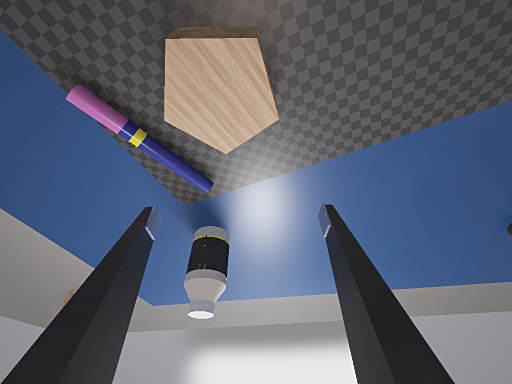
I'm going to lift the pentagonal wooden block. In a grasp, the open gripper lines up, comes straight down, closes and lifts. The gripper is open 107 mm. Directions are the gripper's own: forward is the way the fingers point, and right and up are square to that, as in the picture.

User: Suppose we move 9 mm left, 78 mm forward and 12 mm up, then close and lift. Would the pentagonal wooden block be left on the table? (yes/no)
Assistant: yes

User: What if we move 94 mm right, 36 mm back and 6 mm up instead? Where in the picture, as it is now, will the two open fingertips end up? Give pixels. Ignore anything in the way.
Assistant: (312, 254) and (511, 252)

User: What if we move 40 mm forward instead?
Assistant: (175, 172) and (309, 171)

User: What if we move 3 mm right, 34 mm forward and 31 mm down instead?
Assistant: (186, 203) and (307, 202)

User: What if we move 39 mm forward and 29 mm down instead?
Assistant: (183, 198) and (303, 196)

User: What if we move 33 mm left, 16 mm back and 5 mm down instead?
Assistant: (100, 237) and (271, 235)

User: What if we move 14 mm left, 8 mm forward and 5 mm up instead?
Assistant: (139, 198) and (297, 196)

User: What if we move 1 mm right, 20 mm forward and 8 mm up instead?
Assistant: (165, 181) and (317, 179)

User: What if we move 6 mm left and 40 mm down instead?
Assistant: (168, 243) and (302, 241)
